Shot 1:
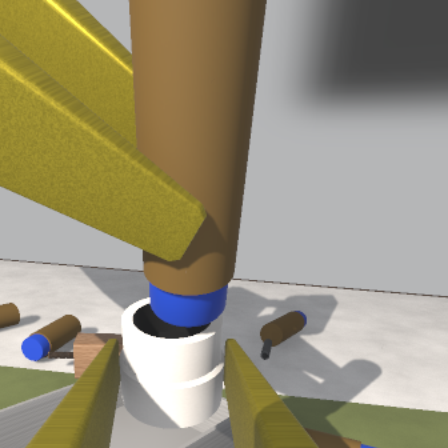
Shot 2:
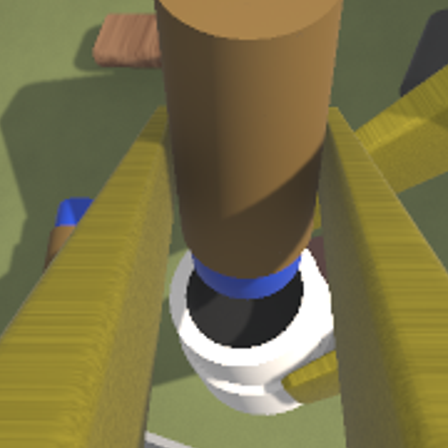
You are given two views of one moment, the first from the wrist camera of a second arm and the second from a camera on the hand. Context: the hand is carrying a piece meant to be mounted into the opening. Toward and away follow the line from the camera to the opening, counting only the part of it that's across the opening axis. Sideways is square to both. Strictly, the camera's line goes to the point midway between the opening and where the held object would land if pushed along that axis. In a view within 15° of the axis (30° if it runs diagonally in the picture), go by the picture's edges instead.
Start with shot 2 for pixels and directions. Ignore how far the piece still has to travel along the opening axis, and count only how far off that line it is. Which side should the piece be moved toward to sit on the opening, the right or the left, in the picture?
left
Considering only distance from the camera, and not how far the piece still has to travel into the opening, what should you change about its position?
Move it closer to the camera
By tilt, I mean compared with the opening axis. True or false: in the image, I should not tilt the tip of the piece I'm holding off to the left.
True
